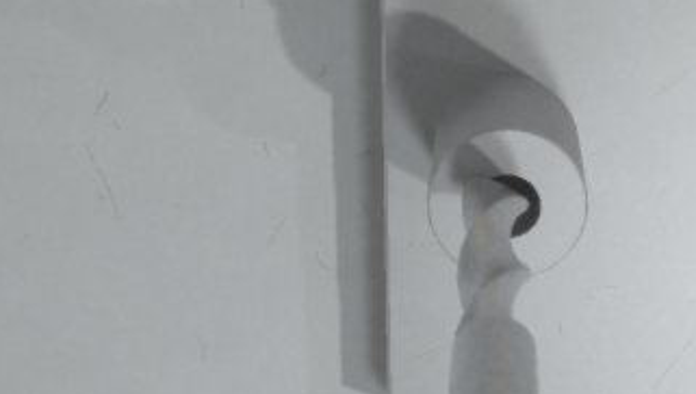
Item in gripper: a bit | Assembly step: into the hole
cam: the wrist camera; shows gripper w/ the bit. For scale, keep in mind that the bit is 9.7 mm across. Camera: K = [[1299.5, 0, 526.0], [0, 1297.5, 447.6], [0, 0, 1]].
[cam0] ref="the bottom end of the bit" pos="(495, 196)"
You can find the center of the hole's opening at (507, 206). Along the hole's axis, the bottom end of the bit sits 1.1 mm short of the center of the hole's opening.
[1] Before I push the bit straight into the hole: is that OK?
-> No. Move the bit 1.8 mm right and 2.1 mm away from the camera. Then push it straight in.
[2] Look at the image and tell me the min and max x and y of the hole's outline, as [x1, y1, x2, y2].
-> [474, 174, 541, 238]
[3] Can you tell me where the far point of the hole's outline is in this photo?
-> (507, 238)
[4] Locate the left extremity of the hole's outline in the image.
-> (473, 206)
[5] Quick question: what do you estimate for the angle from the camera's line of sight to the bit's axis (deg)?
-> 21 degrees
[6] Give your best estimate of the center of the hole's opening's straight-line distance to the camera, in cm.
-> 19.5 cm
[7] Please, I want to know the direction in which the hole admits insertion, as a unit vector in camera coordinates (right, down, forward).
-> [-0.02, -0.52, 0.85]
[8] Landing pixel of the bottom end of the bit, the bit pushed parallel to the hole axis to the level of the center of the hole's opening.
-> (495, 193)
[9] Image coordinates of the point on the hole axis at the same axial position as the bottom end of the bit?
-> (507, 209)
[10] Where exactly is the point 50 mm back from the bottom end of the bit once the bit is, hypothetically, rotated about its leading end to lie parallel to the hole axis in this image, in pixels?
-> (493, 353)
